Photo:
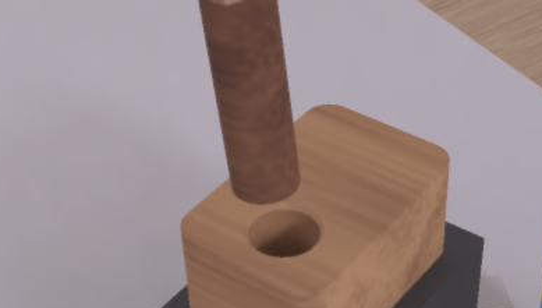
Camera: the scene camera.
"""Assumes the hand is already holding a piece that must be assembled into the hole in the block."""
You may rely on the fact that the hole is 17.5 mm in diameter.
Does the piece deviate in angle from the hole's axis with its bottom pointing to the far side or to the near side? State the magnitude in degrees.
1.9° to the near side
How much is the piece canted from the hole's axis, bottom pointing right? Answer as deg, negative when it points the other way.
4.4
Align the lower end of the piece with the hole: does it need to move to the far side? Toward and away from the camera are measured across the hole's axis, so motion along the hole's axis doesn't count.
yes
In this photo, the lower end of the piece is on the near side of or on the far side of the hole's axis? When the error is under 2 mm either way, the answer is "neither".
near side
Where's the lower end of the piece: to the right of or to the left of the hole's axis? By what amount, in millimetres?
4 mm left
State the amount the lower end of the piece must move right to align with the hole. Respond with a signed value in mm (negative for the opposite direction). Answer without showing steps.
4
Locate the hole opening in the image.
(283, 230)
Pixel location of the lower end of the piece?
(266, 182)
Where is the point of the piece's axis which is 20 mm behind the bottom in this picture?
(254, 109)
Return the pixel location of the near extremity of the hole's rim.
(285, 254)
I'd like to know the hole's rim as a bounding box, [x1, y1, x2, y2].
[247, 206, 320, 254]
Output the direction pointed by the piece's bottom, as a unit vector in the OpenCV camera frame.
[0.08, 0.71, 0.70]
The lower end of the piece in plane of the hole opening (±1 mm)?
no
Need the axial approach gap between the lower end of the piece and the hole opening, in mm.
19
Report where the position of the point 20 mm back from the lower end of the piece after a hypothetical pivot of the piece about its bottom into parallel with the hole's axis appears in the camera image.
(261, 110)
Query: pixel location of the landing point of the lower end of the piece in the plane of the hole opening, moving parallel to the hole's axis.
(269, 244)
